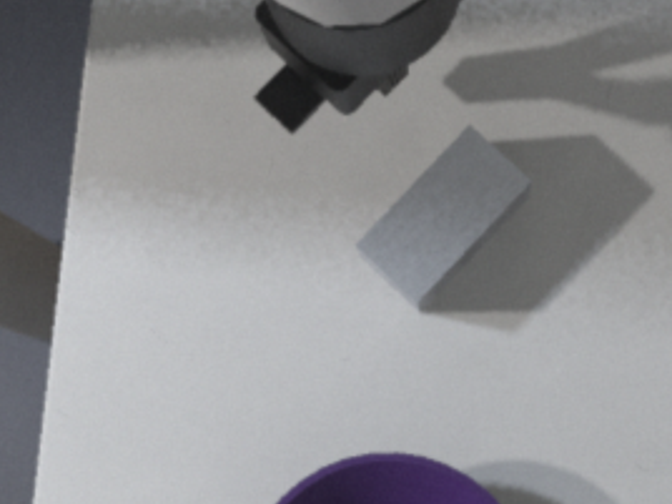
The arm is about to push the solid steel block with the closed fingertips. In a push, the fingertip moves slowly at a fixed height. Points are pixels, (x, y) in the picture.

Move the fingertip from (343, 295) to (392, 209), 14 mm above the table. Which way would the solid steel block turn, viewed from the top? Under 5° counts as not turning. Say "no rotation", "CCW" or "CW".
CW
